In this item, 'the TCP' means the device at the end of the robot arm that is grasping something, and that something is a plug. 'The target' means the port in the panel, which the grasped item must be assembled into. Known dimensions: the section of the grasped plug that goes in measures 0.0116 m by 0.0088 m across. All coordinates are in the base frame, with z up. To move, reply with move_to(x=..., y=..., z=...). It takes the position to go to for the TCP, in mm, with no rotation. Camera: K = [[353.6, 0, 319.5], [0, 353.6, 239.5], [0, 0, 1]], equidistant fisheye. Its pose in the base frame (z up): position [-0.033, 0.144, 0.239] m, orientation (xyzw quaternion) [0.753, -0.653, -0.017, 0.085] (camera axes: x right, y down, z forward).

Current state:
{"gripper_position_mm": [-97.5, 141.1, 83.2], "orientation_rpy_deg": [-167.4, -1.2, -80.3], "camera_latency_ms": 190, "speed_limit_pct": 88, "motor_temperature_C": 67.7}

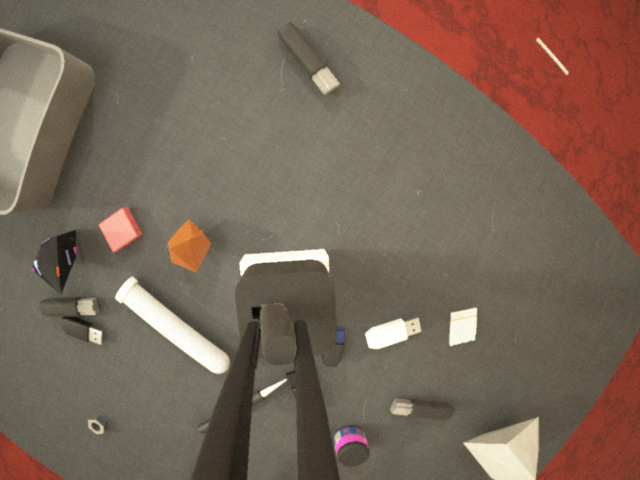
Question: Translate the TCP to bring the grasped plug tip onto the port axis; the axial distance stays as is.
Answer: move_to(x=-100.5, y=146.1, z=83.2)
